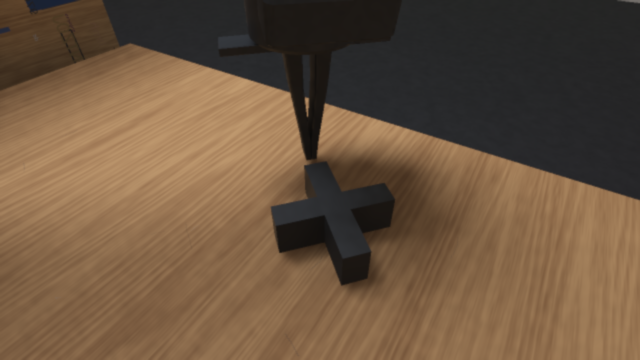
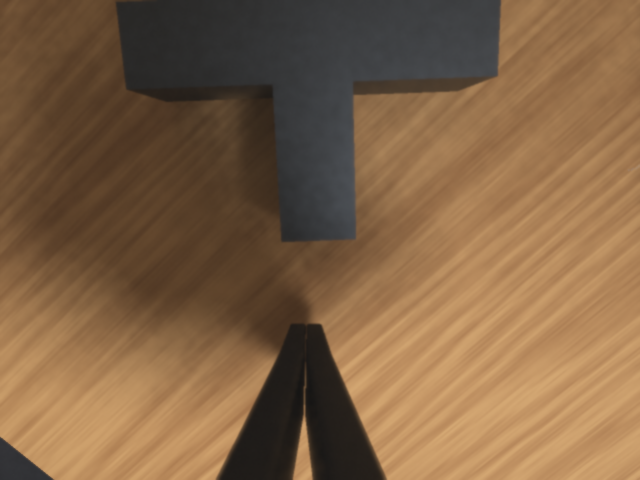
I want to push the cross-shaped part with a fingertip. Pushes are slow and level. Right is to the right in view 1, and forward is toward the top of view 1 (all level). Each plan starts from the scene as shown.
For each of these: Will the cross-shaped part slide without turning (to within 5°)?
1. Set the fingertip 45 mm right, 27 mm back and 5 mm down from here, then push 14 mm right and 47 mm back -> No.
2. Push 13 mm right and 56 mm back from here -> Yes.
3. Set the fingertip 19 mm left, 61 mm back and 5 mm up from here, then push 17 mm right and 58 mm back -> No.
